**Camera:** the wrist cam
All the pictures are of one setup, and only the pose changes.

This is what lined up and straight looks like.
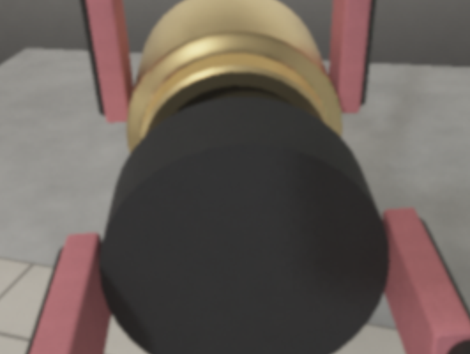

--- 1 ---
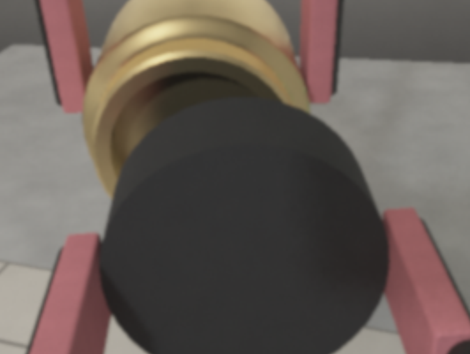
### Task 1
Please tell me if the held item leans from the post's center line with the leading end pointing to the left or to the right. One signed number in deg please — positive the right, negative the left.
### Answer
0
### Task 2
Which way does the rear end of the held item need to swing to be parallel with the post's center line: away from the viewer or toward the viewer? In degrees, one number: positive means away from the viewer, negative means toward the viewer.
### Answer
0
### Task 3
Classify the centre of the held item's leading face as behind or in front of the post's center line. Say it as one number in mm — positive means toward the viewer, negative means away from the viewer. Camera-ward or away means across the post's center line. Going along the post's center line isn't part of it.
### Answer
-5.9
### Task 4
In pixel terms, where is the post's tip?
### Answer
(197, 153)
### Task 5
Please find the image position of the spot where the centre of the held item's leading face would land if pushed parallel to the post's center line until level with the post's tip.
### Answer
(238, 175)

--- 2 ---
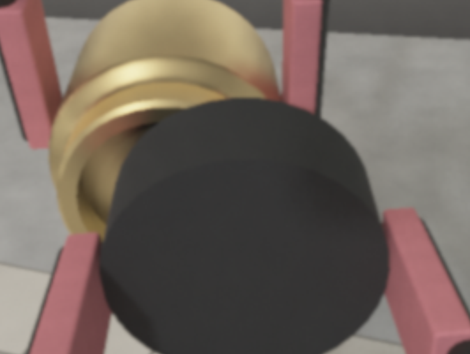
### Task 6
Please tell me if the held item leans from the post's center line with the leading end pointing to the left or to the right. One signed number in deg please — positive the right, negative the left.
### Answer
1
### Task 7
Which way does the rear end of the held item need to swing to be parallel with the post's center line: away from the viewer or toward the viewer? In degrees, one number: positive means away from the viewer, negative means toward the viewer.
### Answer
-3
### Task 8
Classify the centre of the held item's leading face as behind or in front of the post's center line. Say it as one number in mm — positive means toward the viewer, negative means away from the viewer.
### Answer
1.6
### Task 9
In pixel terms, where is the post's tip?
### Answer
(169, 203)
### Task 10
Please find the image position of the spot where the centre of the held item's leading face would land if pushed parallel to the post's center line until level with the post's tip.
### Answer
(242, 196)

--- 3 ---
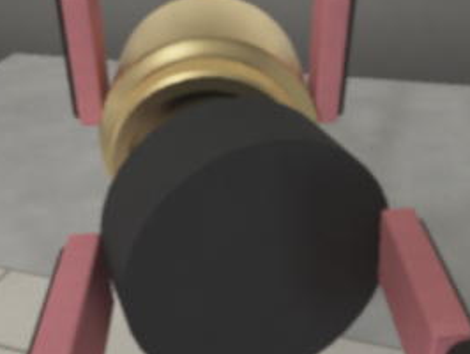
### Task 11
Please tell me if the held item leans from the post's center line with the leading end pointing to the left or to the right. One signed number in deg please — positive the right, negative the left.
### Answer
-18
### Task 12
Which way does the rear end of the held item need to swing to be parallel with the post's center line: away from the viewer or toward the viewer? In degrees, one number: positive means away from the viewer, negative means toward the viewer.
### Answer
0
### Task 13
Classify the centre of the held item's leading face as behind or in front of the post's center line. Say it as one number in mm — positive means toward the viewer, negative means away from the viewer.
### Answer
-0.2
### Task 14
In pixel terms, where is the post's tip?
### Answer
(210, 168)
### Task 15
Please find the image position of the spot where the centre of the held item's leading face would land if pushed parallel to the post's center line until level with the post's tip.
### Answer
(225, 168)

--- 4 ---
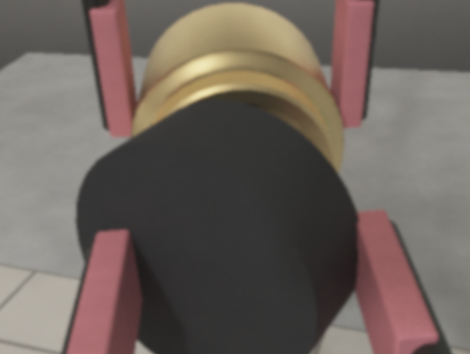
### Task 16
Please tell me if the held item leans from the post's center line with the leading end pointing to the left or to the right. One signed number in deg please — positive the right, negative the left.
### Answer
33
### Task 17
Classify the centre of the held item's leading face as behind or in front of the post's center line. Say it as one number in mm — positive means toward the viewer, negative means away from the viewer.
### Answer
4.2
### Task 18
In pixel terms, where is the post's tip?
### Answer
(240, 178)
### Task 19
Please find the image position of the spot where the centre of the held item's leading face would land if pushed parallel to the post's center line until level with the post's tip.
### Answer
(239, 163)
